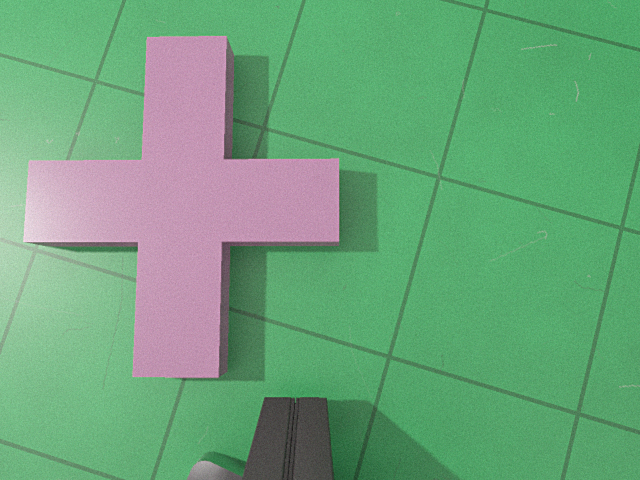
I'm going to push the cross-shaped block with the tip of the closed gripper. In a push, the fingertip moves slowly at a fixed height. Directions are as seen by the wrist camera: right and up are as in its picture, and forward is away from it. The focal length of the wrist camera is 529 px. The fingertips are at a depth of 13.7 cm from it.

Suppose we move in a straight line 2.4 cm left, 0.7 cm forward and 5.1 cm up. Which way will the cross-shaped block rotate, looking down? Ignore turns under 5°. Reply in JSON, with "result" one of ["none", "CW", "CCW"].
{"result": "none"}

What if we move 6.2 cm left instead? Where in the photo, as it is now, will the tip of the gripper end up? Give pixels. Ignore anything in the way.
(54, 421)
